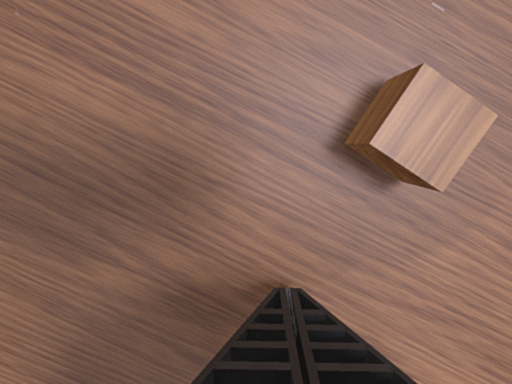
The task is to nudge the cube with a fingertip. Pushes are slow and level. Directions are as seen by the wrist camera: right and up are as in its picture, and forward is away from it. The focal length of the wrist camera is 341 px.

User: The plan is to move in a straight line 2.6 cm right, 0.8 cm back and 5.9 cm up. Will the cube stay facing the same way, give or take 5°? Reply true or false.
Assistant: false

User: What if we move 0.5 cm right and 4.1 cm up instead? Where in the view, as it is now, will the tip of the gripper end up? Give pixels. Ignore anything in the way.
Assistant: (300, 192)

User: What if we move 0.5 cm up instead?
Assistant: (286, 290)
